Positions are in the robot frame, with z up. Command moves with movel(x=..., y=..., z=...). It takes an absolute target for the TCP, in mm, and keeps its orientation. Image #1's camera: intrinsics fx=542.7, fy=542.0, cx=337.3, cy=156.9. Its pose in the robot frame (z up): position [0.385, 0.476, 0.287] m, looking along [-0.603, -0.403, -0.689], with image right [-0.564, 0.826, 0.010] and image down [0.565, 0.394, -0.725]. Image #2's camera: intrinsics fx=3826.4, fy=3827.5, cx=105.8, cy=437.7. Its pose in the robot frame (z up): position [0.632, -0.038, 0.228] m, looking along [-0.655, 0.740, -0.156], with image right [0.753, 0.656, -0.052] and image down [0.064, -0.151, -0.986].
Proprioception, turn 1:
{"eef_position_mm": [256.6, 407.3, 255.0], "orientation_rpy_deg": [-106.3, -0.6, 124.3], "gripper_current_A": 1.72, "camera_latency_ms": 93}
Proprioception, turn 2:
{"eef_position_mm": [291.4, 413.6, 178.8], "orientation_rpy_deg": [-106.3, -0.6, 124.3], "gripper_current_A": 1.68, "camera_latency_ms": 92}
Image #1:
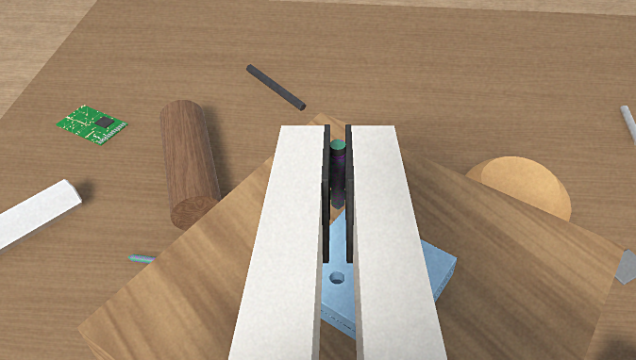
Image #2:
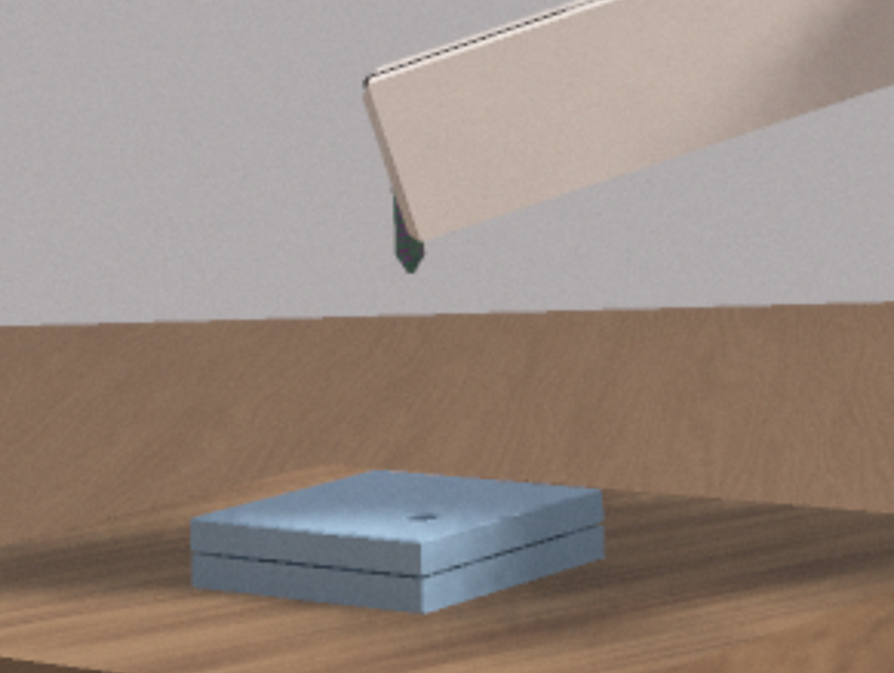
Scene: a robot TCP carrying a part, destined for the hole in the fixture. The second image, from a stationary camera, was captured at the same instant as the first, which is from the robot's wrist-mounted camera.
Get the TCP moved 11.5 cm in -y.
movel(x=291.4, y=298.6, z=178.8)
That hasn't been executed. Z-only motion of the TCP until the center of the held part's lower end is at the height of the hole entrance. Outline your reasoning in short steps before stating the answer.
Now at [291.4, 413.6, 178.8]
Move by [0.0, 0.0, -36.8]
x: 291.4 + 0.0 = 291.4
y: 413.6 + 0.0 = 413.6
z: 178.8 - 36.8 = 142.0
Final answer: movel(x=291.4, y=413.6, z=142.0)
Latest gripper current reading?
1.68 A
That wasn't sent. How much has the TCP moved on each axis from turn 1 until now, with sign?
[34.8, 6.3, -76.2]
